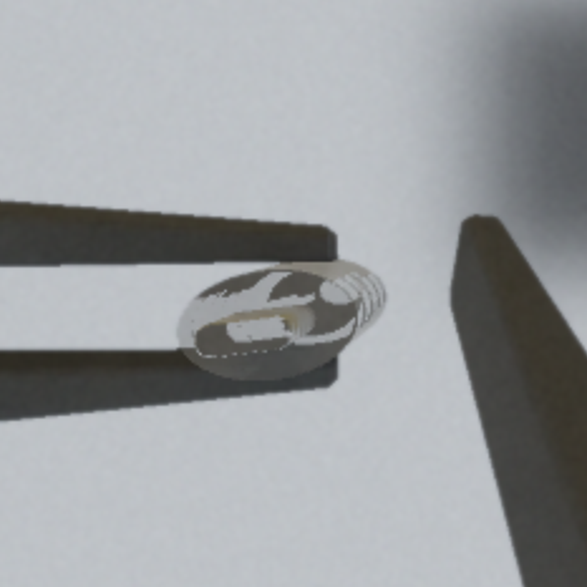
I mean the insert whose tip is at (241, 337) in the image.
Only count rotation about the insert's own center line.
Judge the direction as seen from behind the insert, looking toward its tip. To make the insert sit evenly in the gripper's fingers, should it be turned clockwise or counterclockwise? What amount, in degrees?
Counterclockwise, 8°
